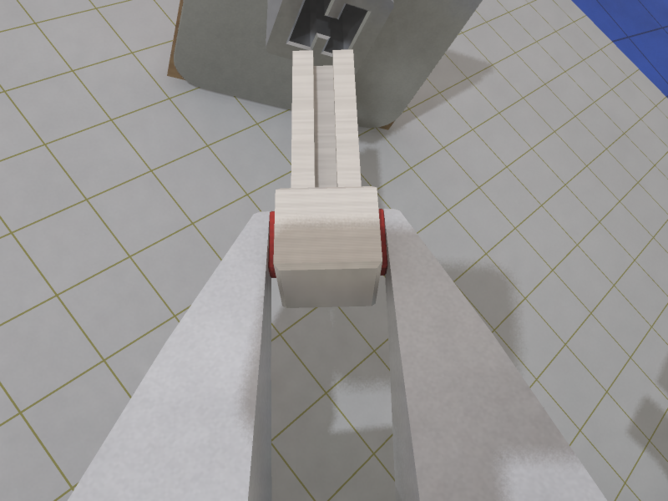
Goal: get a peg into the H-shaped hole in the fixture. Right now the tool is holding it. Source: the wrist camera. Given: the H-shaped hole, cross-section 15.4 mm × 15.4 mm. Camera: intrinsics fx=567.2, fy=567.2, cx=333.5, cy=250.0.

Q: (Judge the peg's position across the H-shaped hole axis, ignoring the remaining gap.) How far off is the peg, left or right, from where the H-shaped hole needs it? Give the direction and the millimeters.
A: 1 mm left
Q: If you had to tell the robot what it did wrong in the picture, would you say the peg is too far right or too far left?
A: I'd say it's too far left.
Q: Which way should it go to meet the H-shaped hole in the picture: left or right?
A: Right
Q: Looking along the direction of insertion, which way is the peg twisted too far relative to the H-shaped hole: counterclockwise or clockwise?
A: counterclockwise
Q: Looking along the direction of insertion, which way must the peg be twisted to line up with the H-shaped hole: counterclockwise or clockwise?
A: clockwise
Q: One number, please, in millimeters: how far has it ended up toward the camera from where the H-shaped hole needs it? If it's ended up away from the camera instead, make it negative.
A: -5 mm
